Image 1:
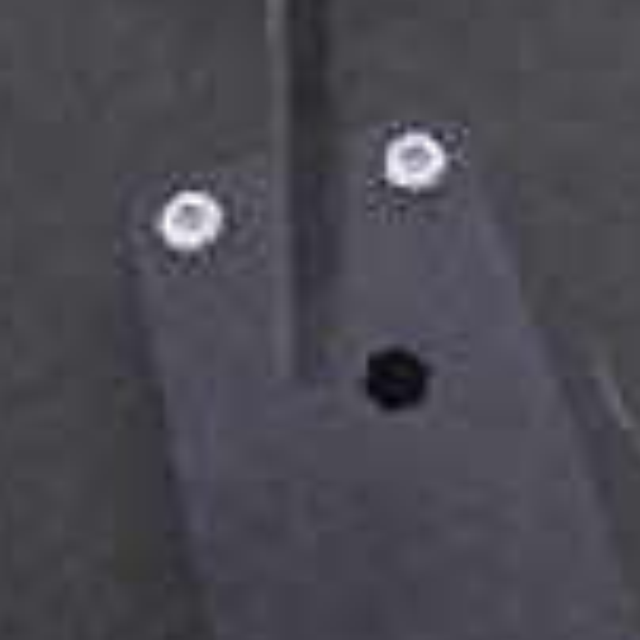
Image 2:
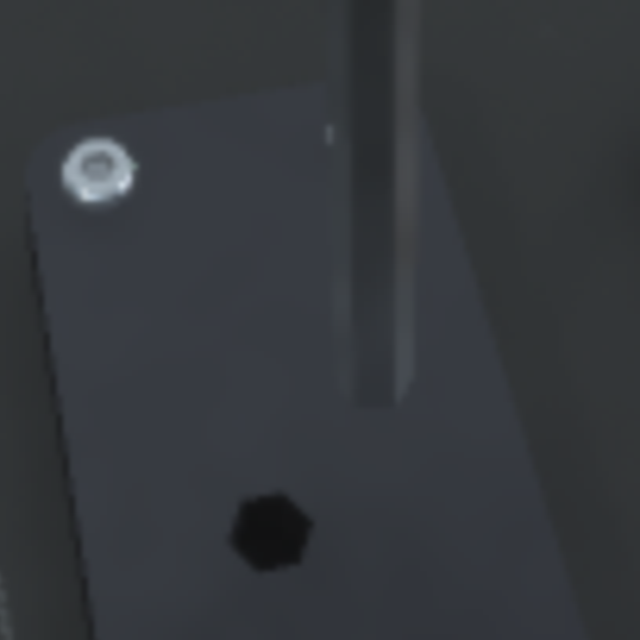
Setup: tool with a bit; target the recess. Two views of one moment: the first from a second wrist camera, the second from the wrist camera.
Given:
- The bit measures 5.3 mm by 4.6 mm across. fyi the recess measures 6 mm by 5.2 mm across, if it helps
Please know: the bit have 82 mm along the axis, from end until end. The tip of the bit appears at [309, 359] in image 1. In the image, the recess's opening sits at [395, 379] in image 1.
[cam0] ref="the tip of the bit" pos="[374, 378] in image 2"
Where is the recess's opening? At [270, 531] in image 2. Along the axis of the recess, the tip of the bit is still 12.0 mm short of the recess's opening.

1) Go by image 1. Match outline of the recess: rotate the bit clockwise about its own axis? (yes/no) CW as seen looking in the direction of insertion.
No
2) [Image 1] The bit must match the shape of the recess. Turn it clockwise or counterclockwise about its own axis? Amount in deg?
Counterclockwise, 14°
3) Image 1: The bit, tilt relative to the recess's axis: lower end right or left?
Left
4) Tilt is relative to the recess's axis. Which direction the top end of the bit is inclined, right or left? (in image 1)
It is inclined to the right.
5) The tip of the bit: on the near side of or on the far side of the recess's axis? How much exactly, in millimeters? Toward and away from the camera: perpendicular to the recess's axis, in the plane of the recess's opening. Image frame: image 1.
Near side, 4.0 mm
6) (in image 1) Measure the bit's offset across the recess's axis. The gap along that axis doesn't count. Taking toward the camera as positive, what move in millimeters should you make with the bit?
-4.0 mm
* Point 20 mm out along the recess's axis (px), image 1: [384, 247]
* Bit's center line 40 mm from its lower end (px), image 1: [307, 36]
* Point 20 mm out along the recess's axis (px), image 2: [281, 373]
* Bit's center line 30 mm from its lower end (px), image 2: [372, 109]
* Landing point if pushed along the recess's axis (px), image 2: [363, 471]
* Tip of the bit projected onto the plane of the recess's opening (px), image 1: [319, 435]
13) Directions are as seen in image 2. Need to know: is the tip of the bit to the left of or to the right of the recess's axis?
Right
